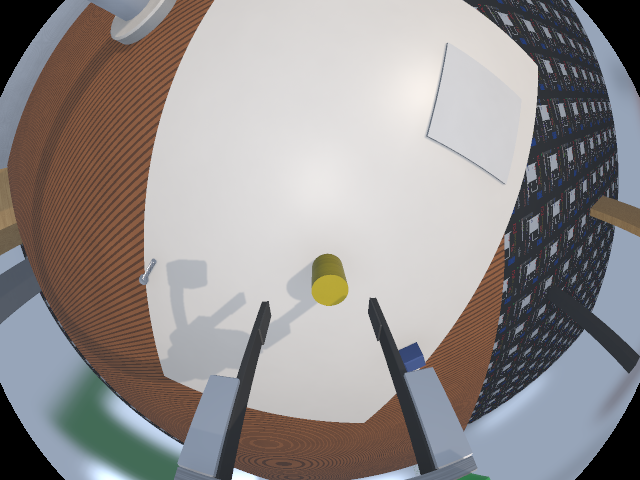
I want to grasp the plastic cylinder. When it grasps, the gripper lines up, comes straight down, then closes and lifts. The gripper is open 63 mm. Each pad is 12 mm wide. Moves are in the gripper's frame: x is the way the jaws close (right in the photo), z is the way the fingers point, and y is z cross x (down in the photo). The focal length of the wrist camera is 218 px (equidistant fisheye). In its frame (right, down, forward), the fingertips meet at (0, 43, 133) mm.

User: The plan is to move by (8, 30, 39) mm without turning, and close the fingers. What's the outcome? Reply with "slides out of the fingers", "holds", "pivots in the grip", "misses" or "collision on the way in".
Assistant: misses
